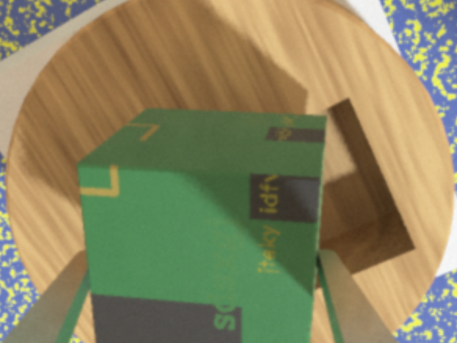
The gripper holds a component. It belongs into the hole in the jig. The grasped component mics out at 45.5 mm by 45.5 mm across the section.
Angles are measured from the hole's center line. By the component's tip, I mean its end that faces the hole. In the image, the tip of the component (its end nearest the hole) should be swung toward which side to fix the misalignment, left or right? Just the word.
left

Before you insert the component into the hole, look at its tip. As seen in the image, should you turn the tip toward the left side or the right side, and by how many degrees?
The left side, 7 degrees

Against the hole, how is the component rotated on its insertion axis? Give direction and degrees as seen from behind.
Clockwise 28°

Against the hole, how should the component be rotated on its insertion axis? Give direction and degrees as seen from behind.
Anticlockwise 28°

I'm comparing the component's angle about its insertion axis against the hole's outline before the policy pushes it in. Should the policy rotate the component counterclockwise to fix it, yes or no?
Yes.

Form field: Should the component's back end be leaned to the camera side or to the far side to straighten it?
The back end should be leaned 2° to the far side.

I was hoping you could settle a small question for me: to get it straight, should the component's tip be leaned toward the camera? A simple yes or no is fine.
Yes

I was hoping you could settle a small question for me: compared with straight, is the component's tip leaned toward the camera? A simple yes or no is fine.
No

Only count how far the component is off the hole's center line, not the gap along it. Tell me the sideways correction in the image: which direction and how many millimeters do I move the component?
Right, 18 mm

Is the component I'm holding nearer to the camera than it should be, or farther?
It's nearer than it should be.
